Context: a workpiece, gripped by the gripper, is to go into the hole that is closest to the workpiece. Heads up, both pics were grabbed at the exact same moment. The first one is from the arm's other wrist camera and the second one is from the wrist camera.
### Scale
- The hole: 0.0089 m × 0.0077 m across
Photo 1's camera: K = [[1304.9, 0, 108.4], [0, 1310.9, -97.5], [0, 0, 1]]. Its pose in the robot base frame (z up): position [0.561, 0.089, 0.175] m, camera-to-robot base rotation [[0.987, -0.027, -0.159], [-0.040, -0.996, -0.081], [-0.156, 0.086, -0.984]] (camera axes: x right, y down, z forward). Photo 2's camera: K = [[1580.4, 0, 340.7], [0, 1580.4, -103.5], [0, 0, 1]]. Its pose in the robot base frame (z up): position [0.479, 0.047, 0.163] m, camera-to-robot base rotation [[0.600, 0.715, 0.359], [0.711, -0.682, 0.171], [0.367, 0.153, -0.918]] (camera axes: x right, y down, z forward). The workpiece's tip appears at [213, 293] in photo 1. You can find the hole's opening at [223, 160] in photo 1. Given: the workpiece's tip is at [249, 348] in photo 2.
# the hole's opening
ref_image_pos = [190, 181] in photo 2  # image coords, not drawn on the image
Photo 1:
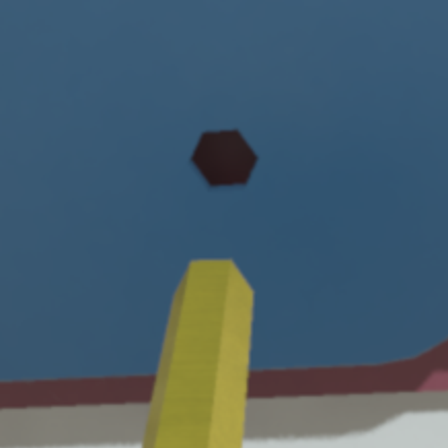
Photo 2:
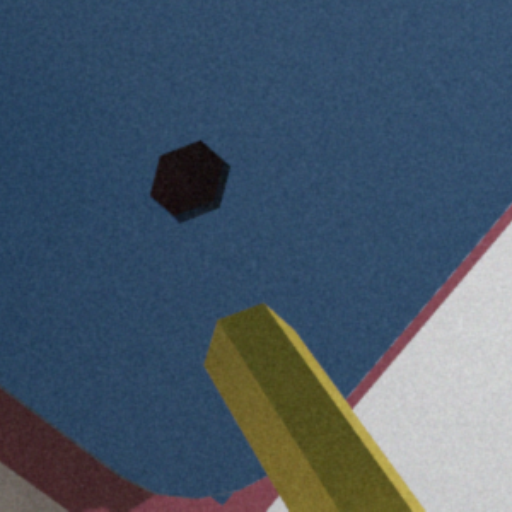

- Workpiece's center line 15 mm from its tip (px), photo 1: [203, 361]
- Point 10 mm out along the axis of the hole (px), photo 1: [217, 184]
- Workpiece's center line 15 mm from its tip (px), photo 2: [308, 438]
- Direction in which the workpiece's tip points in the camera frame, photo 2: [-0.35, -0.19, 0.92]
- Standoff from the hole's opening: 30 mm
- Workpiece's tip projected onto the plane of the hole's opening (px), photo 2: [157, 225]
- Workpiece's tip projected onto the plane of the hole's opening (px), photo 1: [231, 202]
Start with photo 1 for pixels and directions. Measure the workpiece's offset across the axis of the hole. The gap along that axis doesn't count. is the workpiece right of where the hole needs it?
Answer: yes
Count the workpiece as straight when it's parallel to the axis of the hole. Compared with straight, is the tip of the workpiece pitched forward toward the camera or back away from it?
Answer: The tip is pitched forward toward the camera.
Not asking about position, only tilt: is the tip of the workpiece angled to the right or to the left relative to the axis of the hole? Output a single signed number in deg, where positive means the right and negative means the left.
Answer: -1
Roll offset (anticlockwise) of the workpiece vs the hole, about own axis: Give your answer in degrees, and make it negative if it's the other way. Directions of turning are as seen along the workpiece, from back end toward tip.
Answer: -2
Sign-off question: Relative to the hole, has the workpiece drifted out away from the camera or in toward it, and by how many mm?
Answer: Out away from the camera, 5 mm
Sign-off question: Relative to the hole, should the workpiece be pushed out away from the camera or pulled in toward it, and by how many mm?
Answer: In toward the camera, 5 mm
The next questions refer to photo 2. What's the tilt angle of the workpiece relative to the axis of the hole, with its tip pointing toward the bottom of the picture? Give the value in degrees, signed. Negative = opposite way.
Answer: -2
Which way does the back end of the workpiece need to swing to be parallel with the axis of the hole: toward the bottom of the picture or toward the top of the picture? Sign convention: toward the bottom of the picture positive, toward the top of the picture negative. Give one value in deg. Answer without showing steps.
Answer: -2
